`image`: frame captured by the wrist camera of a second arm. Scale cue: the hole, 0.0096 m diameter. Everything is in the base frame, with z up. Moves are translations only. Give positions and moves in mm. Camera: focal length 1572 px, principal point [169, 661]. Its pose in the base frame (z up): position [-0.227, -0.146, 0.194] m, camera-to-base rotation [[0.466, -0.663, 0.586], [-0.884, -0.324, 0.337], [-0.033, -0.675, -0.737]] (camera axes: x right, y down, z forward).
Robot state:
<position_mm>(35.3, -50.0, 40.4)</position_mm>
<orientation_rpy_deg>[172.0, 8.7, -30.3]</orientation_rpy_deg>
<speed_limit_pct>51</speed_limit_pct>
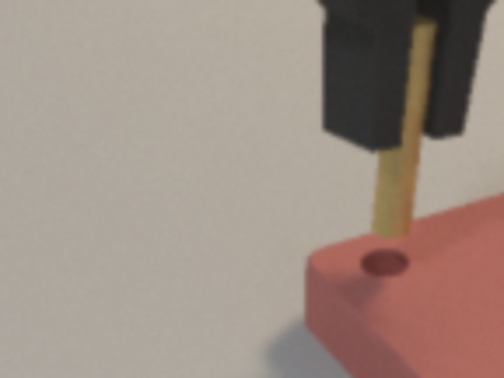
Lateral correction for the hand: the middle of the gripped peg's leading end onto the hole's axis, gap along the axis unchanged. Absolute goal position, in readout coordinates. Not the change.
(35.9, -49.0, 40.4)

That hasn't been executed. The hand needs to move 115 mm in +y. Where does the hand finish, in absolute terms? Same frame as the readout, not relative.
(35.3, 65.0, 40.4)
